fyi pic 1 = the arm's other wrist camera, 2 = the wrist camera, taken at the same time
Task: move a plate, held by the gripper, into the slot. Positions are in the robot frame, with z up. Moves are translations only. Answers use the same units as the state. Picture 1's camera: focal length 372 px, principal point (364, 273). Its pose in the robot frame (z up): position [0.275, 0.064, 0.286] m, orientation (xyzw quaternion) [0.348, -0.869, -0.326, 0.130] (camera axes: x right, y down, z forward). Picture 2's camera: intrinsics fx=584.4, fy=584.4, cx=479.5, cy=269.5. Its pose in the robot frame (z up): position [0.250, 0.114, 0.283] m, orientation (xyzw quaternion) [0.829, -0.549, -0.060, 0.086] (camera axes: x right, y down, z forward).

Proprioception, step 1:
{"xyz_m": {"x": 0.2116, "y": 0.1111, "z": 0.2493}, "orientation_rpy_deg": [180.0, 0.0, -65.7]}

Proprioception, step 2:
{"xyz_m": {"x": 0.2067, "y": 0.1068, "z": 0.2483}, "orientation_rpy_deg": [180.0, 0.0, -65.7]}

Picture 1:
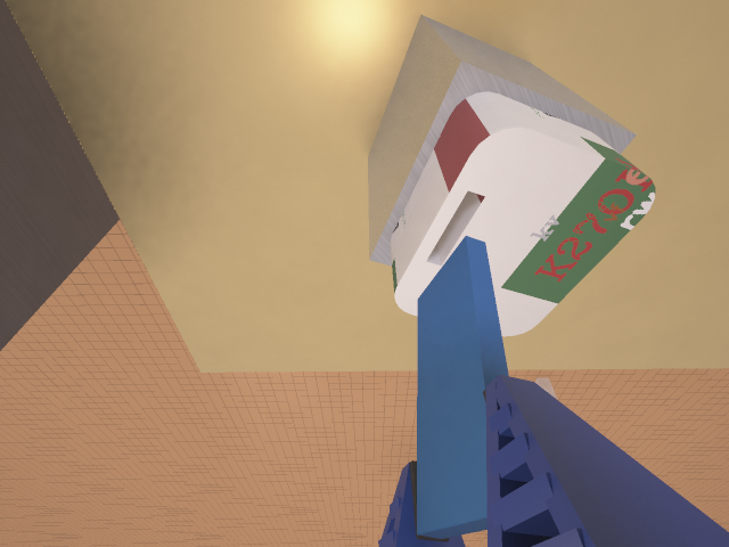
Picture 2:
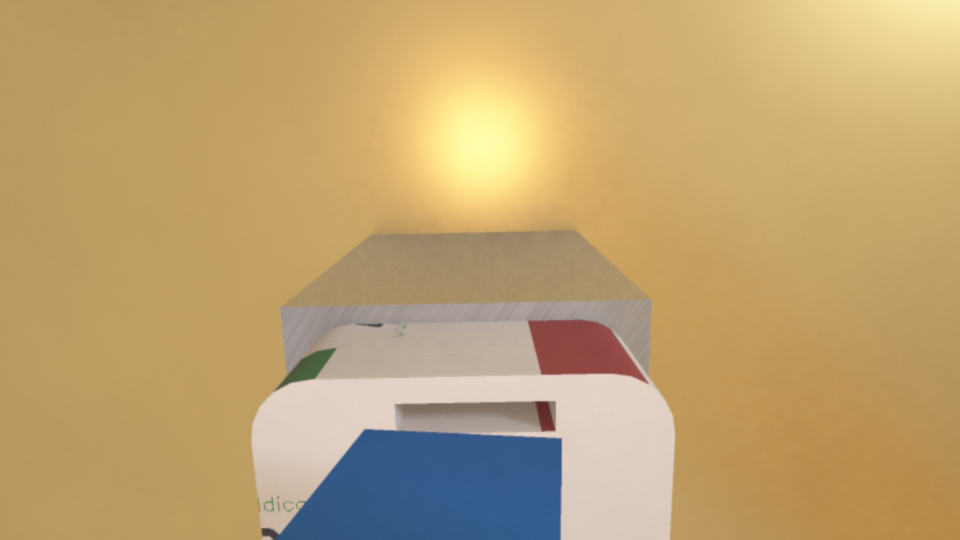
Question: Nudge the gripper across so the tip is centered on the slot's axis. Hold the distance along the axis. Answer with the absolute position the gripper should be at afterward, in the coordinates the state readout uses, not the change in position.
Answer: {"x": 0.2026, "y": 0.1031, "z": 0.2483}
